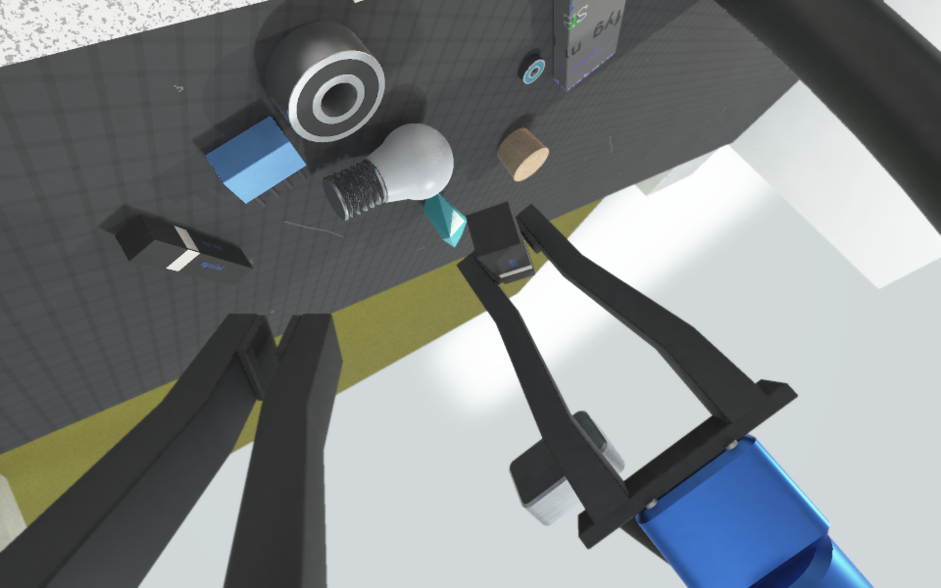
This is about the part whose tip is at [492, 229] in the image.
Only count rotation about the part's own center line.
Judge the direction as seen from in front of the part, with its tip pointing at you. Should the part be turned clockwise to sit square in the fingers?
no
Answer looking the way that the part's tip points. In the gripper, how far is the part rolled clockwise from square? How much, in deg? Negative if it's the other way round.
-22
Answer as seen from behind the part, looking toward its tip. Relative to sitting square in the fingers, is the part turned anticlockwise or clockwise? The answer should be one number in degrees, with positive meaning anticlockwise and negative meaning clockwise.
+22
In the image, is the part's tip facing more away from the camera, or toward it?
toward
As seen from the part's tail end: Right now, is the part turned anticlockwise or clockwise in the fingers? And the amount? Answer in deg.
22 degrees anticlockwise
